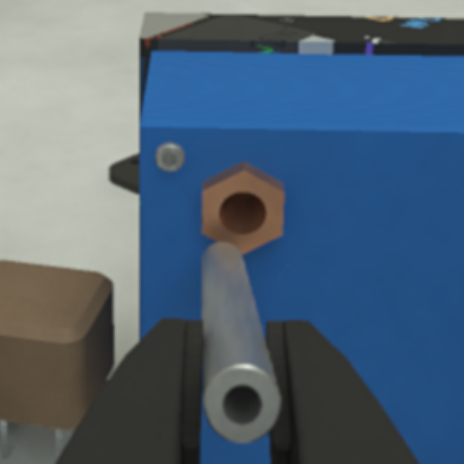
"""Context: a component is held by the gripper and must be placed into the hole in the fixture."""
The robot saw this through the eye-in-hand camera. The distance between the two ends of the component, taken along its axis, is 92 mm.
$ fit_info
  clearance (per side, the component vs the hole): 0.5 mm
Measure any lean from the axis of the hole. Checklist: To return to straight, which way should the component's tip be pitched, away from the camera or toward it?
The tip should be pitched 20° toward the camera.

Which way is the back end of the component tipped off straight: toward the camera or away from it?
The back end is tipped toward the camera.

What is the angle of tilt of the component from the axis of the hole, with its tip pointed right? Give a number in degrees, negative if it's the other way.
-2

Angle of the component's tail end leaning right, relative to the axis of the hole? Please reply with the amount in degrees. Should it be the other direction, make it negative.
2

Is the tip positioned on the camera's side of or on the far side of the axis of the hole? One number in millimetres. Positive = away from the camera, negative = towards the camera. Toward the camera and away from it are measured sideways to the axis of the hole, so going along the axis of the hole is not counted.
7.4

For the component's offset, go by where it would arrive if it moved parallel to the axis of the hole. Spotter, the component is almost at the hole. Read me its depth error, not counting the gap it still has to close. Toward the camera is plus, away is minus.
-7.4 mm

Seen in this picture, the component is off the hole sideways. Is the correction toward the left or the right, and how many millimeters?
Toward the right, 4.0 mm

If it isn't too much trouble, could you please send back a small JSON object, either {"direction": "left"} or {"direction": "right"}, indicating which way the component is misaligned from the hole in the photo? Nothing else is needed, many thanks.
{"direction": "left"}
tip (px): x=222, y=263
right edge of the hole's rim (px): x=266, y=212
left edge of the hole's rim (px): x=219, y=213
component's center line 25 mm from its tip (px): x=225, y=287
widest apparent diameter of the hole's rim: 47 px
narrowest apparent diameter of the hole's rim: 43 px
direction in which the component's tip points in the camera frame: [-0.01, 0.05, 1.00]
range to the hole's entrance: 20.8 cm

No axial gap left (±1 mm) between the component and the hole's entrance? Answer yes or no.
no
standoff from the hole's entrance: 4.7 mm
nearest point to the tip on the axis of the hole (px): x=243, y=225
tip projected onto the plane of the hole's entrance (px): x=222, y=250
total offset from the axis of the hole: 8.4 mm
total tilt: 21°
